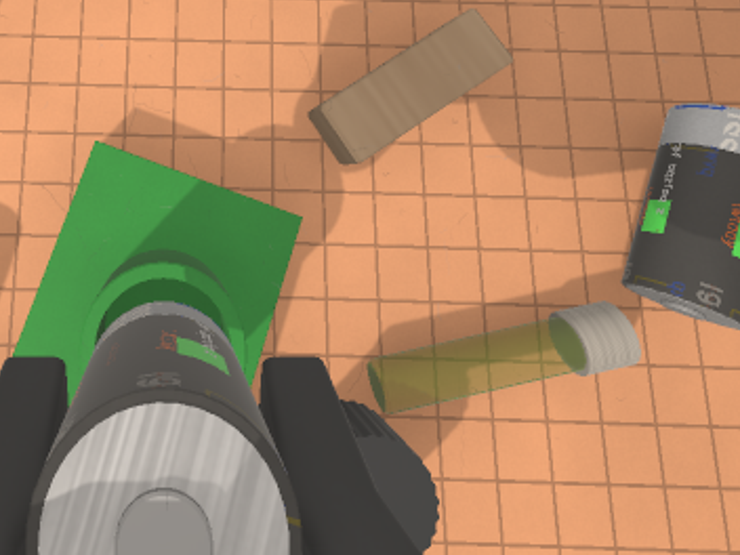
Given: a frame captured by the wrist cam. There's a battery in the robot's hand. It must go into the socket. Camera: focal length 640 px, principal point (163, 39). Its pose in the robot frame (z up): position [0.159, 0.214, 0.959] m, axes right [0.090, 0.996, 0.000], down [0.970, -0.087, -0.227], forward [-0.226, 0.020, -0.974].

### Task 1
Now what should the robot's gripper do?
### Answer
It's lined up and straight, so slide it straight in.
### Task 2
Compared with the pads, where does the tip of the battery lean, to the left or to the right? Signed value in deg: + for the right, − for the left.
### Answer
0
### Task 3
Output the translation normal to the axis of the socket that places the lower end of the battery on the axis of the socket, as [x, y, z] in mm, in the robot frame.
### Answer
[0.0, -0.2, 0.0]
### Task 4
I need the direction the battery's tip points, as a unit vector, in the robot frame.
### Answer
[0.00, 0.00, -1.00]
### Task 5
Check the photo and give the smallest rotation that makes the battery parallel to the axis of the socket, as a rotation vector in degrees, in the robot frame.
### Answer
[0, 0, 0]
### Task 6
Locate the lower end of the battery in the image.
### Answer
(163, 382)
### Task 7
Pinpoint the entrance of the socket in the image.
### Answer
(163, 350)
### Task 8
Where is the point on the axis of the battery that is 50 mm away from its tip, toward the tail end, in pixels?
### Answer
(163, 541)
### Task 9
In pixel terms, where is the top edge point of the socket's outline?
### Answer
(163, 278)
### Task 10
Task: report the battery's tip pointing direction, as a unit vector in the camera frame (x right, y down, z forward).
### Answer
[0.00, 0.23, 0.97]
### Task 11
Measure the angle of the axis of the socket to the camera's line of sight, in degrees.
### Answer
13°
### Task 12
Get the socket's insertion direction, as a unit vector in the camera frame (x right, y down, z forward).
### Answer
[0.00, 0.23, 0.97]
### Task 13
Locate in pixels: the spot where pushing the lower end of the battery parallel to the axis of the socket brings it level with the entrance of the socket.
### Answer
(163, 350)
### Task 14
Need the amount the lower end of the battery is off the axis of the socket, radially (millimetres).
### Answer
0.2 mm
